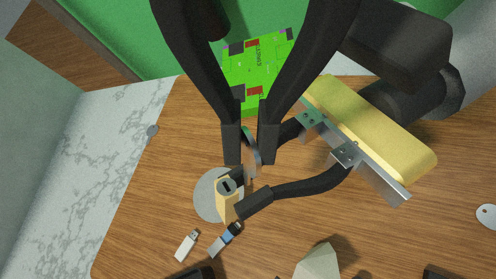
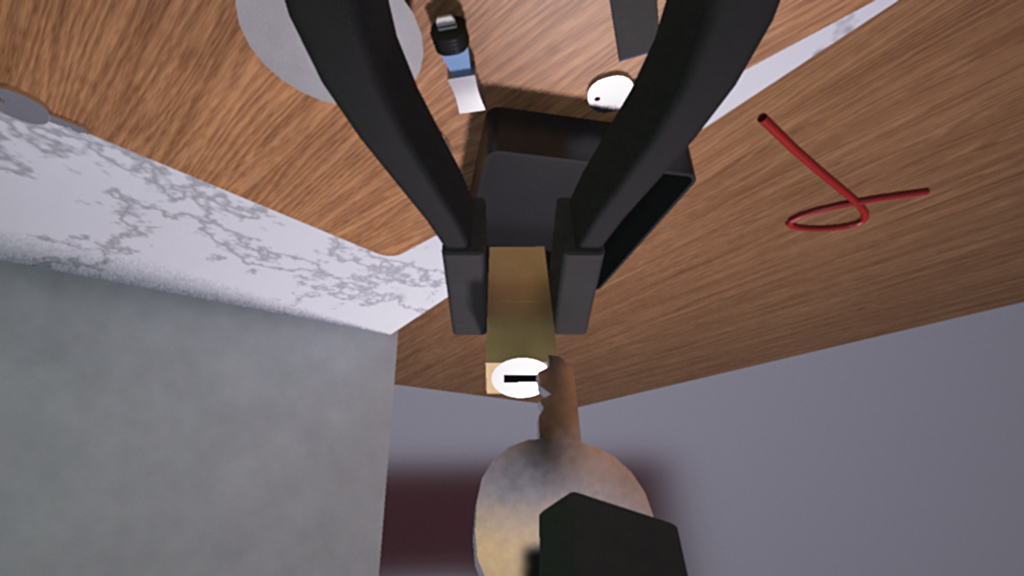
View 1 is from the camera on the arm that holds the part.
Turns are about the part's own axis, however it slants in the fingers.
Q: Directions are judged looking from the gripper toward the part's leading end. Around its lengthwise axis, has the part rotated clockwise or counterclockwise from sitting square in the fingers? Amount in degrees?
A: Counterclockwise, 21°
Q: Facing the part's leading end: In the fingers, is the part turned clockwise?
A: Yes
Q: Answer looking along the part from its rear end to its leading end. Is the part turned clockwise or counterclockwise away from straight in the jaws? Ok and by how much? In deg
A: Counterclockwise, 21°
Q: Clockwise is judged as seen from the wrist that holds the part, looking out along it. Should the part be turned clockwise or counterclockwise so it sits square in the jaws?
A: Clockwise
